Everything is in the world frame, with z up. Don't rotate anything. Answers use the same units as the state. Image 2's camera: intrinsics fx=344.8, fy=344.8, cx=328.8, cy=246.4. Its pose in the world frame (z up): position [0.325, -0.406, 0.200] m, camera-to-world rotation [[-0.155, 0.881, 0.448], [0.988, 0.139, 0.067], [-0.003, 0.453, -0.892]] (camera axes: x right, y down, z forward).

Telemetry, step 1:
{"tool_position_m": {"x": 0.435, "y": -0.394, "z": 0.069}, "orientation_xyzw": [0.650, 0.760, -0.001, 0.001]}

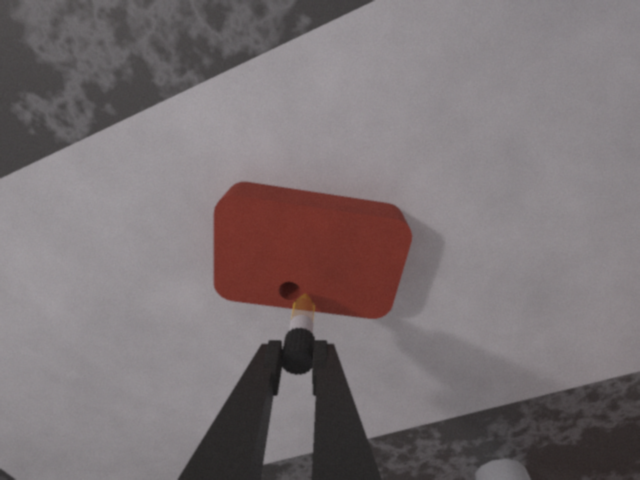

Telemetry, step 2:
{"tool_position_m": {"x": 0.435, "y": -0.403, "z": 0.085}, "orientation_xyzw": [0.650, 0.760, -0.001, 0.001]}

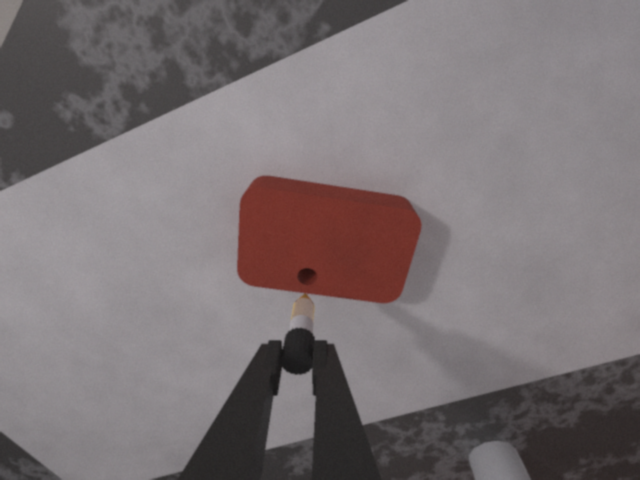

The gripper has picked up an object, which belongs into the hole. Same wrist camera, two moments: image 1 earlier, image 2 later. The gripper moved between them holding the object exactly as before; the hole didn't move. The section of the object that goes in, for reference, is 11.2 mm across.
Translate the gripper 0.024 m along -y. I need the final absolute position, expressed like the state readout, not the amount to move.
{"x": 0.435, "y": -0.427, "z": 0.085}

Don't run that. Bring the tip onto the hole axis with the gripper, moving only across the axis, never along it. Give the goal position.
{"x": 0.435, "y": -0.403, "z": 0.085}

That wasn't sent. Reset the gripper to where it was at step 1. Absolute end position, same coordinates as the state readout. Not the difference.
{"x": 0.435, "y": -0.394, "z": 0.069}
